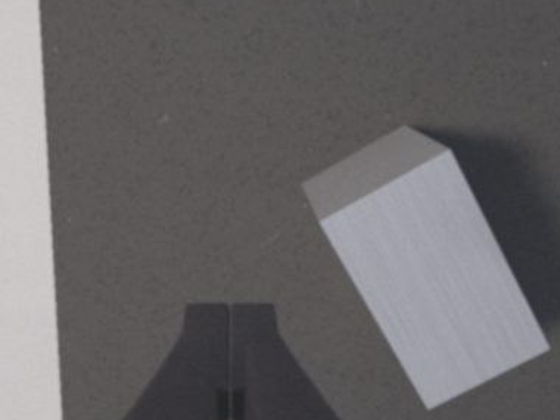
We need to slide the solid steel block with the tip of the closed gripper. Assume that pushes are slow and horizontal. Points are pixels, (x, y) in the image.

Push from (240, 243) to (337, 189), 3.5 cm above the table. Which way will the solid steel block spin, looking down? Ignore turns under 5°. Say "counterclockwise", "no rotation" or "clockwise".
clockwise
